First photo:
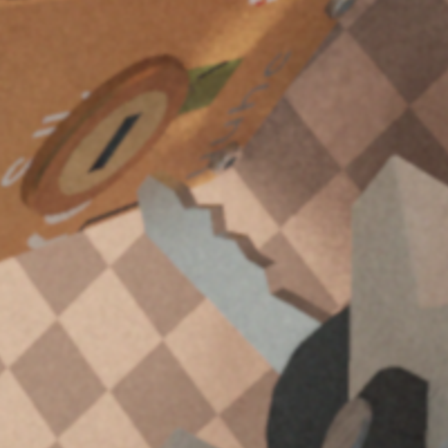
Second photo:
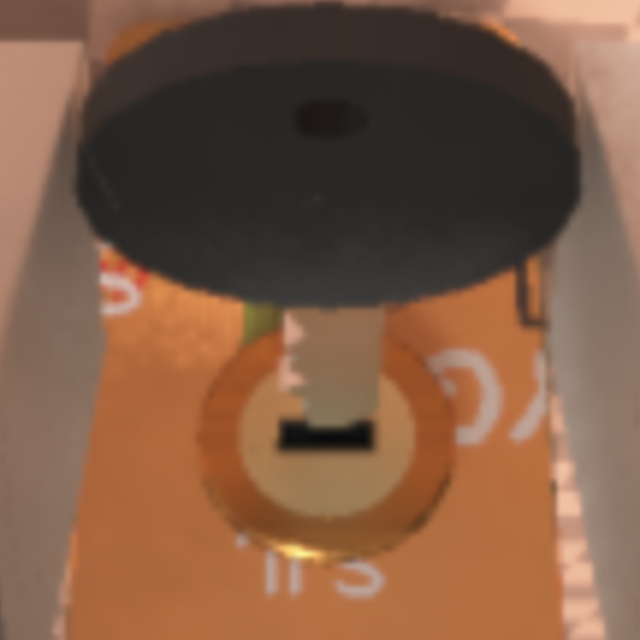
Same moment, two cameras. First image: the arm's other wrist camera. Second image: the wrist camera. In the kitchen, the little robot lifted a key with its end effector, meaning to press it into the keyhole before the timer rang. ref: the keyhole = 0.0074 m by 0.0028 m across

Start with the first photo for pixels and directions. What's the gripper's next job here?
It's lined up and straight, so guide it straight in.
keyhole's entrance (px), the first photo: [114, 142]
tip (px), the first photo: [149, 180]
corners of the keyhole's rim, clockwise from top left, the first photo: [125, 116], [143, 111], [103, 168], [85, 173]
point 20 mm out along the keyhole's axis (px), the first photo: [260, 293]
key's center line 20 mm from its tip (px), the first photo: [299, 334]
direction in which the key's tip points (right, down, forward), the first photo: [-0.71, -0.64, 0.28]
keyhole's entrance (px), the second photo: [327, 435]
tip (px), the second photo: [327, 411]
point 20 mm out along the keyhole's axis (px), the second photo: [328, 323]
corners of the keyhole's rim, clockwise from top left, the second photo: [277, 418], [376, 418], [377, 452], [276, 452]
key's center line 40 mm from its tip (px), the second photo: [328, 121]
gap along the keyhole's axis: 5.2 mm
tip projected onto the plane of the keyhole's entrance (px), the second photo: [326, 437]
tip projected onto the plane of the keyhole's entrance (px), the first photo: [113, 142]
